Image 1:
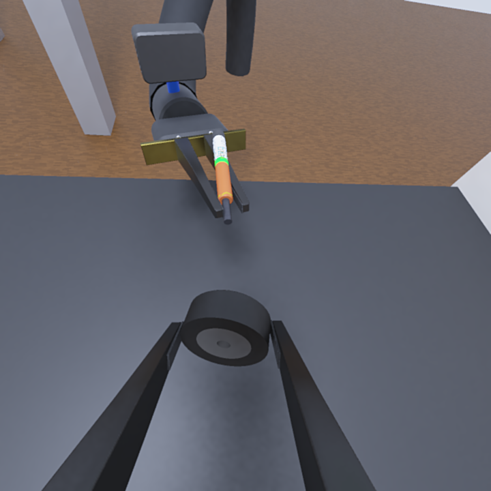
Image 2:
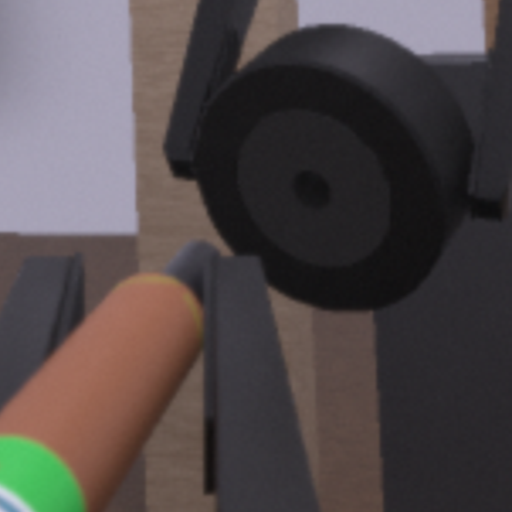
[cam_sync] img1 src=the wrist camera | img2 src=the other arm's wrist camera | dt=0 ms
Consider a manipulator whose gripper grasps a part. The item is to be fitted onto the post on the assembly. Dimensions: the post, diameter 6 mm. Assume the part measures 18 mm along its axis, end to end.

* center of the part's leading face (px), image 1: (230, 316)
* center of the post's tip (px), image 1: (228, 221)
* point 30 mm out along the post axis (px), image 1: (231, 257)
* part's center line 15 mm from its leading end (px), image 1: (224, 339)
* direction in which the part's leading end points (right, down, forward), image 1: [0.15, -0.63, 0.76]
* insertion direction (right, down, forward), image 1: [-0.12, -0.81, 0.57]
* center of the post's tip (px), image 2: (200, 264)
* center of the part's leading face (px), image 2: (311, 190)
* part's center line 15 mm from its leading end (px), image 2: (345, 152)
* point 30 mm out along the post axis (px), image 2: (247, 202)
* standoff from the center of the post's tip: 65.8 mm
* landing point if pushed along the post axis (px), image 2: (235, 322)
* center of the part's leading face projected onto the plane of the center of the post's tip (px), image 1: (222, 228)
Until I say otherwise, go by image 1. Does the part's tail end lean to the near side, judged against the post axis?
yes
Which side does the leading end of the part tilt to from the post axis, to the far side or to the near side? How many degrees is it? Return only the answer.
far side, 16°
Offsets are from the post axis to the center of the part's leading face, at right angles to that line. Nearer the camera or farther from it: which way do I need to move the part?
Nearer the camera.
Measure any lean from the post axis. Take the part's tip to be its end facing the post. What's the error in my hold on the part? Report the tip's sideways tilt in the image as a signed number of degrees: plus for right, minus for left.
15°
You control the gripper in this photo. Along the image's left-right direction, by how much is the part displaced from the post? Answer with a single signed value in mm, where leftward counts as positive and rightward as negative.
+4.7 mm
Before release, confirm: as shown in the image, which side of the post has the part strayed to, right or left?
Left
